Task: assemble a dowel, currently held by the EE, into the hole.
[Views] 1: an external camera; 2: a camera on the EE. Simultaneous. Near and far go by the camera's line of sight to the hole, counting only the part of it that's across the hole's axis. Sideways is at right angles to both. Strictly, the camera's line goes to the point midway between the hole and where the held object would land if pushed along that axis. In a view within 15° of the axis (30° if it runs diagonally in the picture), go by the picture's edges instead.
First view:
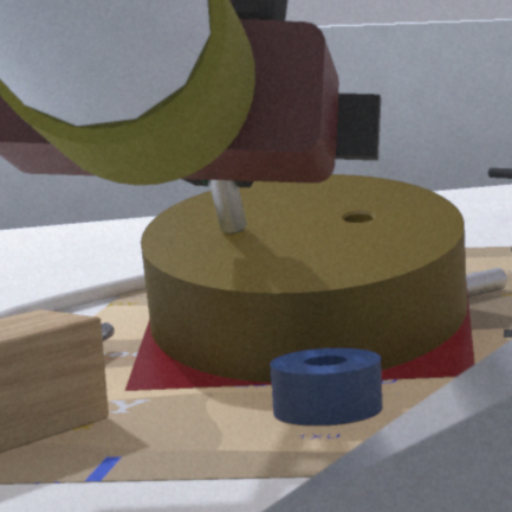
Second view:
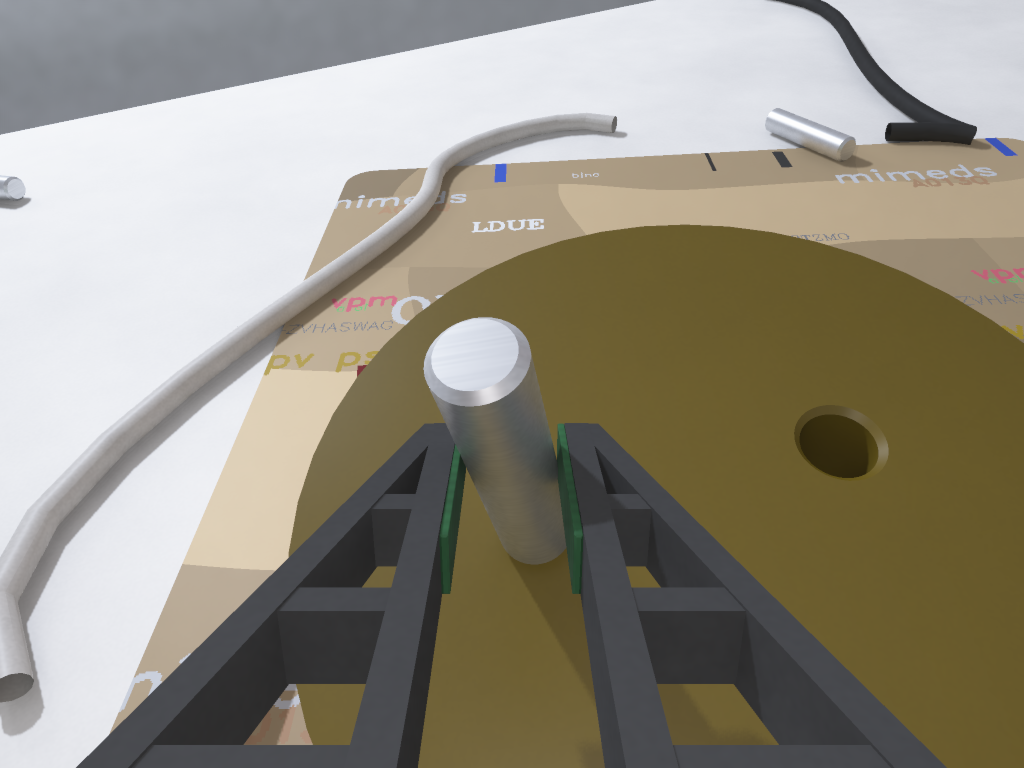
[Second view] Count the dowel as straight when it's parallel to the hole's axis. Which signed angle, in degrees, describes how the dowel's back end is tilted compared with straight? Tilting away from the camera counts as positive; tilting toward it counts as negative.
-6°
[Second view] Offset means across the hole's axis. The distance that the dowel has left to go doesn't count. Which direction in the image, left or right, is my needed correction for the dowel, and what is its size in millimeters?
Right, 34.0 mm
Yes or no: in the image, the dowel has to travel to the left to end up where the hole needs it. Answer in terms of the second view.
No
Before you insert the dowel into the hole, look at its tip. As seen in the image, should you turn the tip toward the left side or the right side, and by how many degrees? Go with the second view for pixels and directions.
The left side, 5 degrees
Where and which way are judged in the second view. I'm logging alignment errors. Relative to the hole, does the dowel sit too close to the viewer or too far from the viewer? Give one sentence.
It sits too close to the viewer.
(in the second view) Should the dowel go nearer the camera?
No
